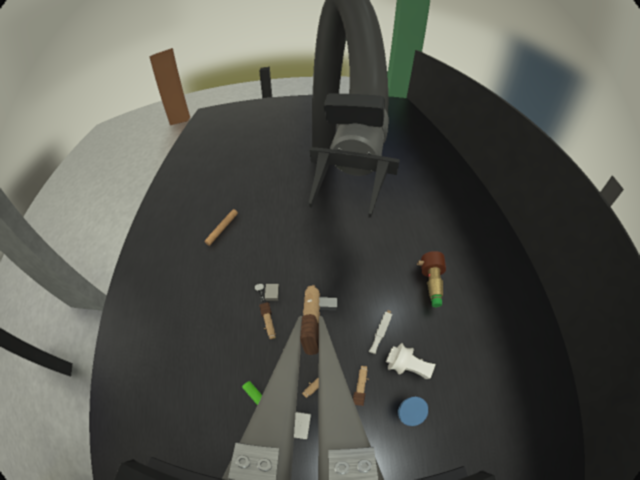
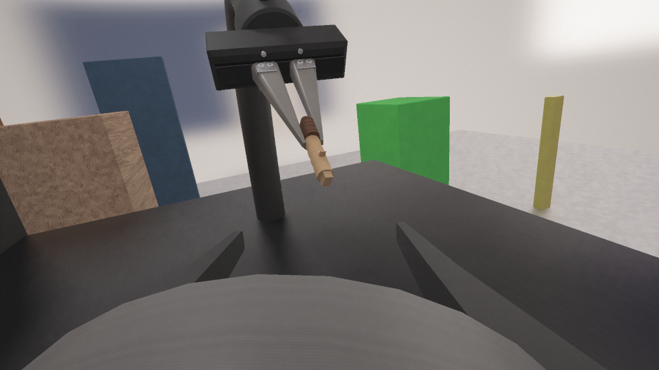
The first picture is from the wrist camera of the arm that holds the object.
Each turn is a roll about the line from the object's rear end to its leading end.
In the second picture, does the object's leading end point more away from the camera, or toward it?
toward
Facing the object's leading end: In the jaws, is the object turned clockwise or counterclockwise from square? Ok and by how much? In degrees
12.5° clockwise
